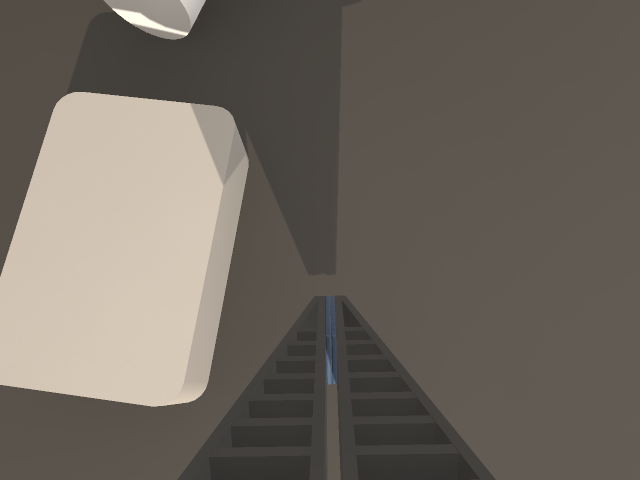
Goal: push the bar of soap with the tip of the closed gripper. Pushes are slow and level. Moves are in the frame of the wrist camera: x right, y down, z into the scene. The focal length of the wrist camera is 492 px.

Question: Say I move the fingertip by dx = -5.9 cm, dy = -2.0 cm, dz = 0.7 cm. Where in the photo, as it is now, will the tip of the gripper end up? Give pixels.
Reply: [138, 248]

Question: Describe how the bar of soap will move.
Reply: It slides along with almost no turn.
